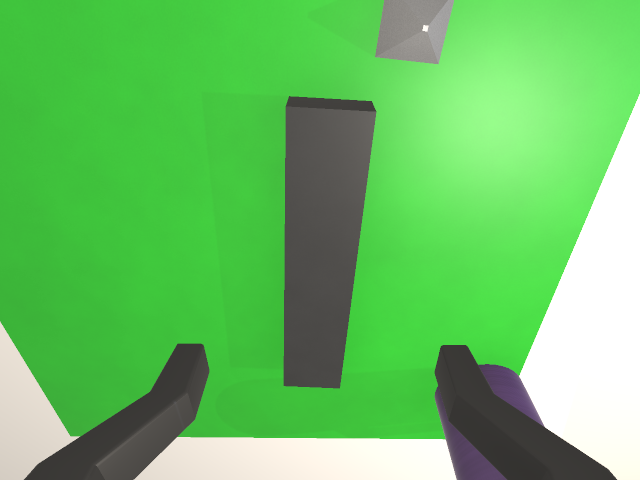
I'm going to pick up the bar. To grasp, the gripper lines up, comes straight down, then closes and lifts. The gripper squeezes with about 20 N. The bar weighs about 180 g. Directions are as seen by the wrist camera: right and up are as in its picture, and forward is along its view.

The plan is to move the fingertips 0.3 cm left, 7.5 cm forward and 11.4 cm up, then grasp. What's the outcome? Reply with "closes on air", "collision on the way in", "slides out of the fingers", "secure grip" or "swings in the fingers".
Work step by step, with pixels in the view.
Open fingertips: [246, 74] and [385, 74]
Their height above the table: 1.3 cm
Way in: clear.
Between the pads: nothing. They close 0.6 cm to the side of it.
Answer: closes on air

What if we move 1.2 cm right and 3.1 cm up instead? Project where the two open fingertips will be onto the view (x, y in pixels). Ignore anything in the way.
[247, 251] and [478, 252]

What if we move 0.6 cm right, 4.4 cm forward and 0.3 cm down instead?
[253, 332] and [419, 333]

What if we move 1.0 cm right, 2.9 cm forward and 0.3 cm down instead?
[256, 341] and [439, 342]

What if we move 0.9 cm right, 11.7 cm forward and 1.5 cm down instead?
[280, 324] and [393, 324]
